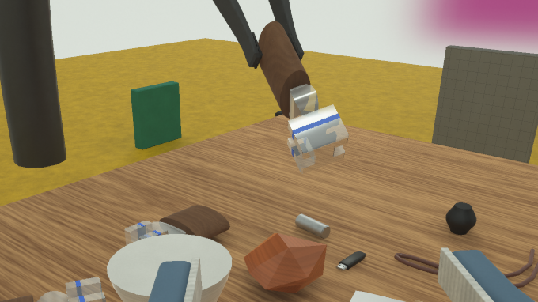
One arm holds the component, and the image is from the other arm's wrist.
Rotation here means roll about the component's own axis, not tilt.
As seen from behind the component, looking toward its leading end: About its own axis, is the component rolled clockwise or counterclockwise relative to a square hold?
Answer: clockwise
